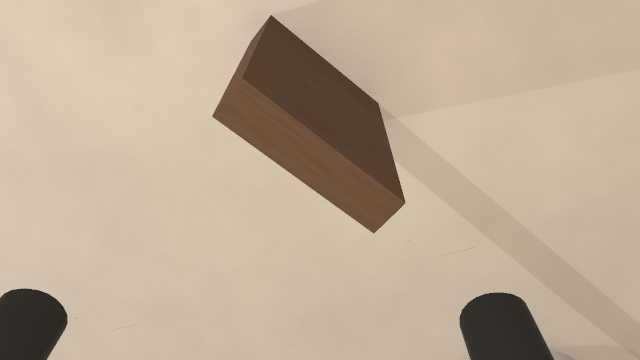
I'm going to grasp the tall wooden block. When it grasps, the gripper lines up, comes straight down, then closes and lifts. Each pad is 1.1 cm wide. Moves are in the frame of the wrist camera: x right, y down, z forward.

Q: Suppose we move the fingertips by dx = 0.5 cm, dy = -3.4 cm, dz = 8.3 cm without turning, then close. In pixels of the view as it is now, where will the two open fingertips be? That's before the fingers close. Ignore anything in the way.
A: [200, 147] and [409, 148]

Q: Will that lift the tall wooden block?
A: No.
